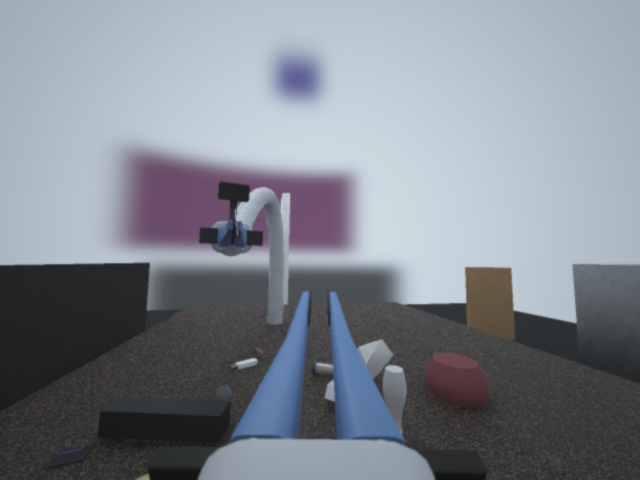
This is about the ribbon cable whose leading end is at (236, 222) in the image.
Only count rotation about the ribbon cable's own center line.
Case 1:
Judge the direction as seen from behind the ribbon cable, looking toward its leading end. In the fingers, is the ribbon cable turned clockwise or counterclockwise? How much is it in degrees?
Clockwise, 7°
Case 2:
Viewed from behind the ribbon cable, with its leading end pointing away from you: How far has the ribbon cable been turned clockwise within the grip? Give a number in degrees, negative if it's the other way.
+7
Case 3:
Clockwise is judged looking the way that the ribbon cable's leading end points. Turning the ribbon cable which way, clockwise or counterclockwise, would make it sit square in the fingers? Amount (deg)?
Counterclockwise, 7°
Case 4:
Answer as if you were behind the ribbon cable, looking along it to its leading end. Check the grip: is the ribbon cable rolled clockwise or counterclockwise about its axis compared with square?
Clockwise
